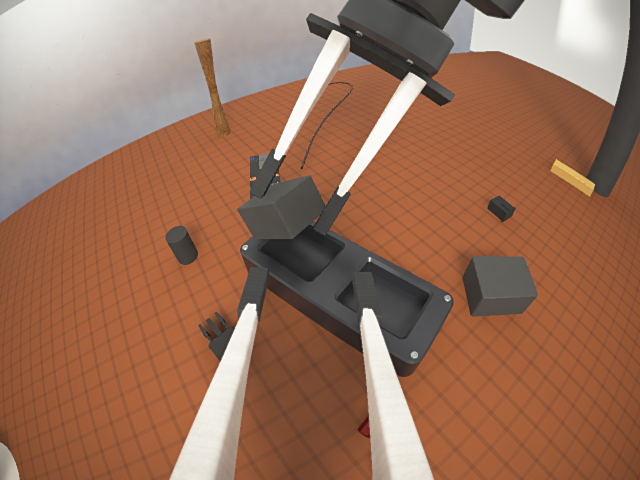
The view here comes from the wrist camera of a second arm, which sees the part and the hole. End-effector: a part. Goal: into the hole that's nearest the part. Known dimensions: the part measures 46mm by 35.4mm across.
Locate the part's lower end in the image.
[289, 224]
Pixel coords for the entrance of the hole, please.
[300, 246]
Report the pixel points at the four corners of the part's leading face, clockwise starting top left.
[254, 239], [286, 213], [327, 208], [293, 238]
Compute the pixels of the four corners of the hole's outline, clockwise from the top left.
[258, 247], [292, 217], [343, 245], [309, 280]
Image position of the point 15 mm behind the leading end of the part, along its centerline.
[278, 205]
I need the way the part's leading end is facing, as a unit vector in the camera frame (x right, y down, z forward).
[0.42, 0.82, 0.39]
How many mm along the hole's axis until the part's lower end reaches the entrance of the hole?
13.6 mm
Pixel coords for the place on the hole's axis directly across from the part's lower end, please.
[298, 232]
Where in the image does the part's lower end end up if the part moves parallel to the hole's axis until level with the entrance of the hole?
[291, 238]
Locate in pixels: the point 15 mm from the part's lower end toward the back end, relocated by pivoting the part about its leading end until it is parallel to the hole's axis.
[286, 208]
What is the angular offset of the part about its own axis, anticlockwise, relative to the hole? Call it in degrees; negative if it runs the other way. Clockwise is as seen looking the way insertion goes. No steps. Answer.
+2.3
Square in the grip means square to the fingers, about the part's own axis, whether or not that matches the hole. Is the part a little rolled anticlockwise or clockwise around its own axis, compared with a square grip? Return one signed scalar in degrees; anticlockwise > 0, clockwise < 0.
-26.9
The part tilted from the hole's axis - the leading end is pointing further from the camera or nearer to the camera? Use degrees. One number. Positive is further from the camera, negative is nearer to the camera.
-25.0
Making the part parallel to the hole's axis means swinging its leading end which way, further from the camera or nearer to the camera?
further
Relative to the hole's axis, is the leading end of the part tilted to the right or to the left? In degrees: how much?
18.2 degrees right
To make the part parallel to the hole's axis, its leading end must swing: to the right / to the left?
left
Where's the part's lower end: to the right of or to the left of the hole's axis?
left
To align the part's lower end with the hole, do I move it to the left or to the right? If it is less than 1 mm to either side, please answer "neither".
right
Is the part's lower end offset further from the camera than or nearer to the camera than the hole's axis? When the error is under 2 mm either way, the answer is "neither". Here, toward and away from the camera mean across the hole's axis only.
further
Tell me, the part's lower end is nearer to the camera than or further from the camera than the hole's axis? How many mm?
9.2 mm further
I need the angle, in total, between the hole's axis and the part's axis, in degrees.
30.6
